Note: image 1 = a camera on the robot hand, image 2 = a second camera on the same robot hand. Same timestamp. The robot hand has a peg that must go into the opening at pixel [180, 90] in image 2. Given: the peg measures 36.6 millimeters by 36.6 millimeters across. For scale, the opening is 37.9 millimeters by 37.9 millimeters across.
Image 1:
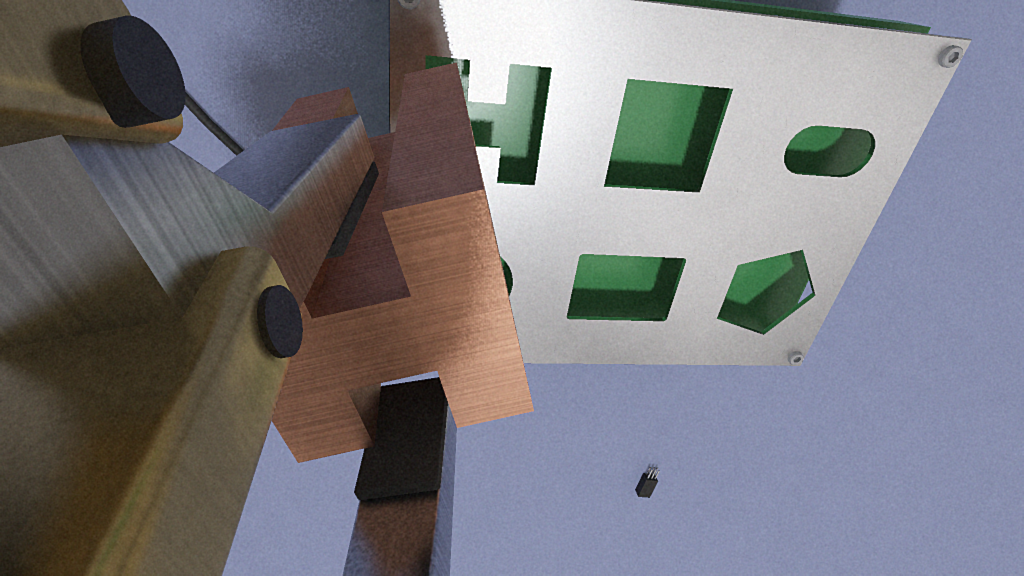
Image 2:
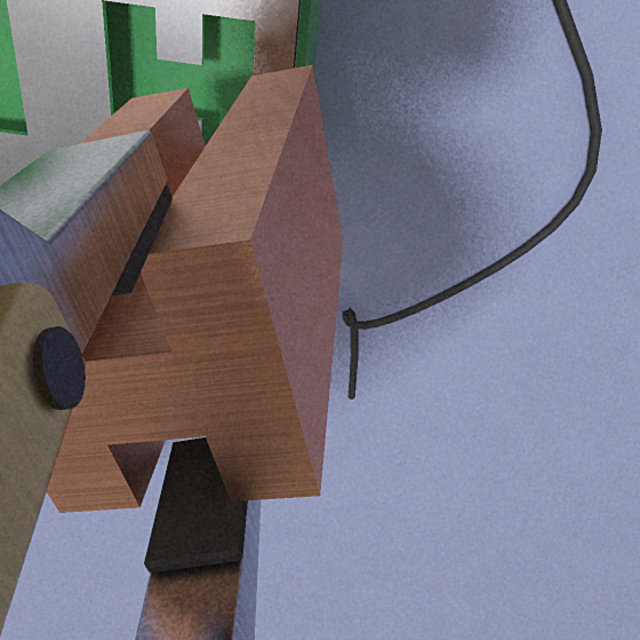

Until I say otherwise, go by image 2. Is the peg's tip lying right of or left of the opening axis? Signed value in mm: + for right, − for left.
23.7

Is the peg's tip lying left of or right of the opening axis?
Right
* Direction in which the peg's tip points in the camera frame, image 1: [-0.11, -0.55, 0.83]
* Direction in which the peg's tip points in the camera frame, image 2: [0.08, -0.58, 0.81]
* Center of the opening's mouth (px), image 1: (484, 125)

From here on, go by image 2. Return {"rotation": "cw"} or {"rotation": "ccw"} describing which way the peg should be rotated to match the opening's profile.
{"rotation": "cw"}

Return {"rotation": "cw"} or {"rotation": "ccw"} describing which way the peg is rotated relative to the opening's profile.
{"rotation": "ccw"}
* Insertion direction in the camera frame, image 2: [0.08, -0.58, 0.81]
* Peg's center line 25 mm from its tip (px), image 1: (395, 200)
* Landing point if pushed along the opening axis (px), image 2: (270, 113)
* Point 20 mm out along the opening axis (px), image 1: (490, 146)
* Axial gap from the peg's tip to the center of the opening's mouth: 42.1 mm
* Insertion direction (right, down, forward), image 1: [-0.11, -0.55, 0.83]
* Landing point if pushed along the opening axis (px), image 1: (406, 110)

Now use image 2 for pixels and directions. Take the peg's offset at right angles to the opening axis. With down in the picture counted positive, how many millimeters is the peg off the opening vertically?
5.3 mm

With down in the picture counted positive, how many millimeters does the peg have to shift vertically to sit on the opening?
-5.3 mm
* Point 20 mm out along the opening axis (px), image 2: (158, 113)
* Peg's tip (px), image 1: (400, 158)
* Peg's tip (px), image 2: (243, 172)
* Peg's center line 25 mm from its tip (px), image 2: (219, 224)
